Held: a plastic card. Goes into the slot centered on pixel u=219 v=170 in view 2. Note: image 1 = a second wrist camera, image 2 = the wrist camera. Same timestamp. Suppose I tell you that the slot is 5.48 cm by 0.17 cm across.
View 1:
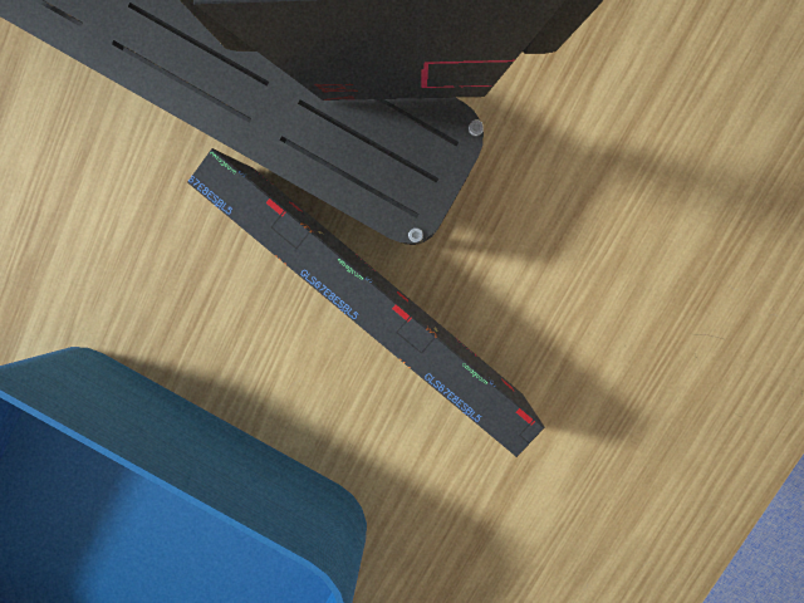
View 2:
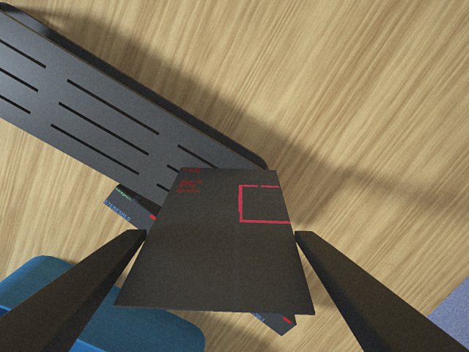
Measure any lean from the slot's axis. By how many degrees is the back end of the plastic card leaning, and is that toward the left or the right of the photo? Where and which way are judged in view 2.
3°, toward the right.
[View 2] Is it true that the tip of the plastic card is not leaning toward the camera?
No
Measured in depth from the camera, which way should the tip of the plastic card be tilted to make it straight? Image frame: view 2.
Away from the camera
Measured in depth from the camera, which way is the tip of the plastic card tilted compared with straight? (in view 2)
Toward the camera
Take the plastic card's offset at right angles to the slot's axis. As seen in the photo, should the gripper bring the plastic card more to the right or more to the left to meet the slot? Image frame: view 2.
It should bring it more to the left.
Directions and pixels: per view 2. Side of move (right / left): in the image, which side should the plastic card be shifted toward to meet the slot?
Left
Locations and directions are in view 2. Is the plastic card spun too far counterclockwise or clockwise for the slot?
Counterclockwise
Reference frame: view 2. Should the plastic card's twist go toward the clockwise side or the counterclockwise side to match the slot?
clockwise
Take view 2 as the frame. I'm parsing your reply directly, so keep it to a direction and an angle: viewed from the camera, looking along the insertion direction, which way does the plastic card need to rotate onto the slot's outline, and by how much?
clockwise 30°
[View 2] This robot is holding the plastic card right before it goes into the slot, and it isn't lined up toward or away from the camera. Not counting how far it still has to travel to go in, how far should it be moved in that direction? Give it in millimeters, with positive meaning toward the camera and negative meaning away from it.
-3 mm
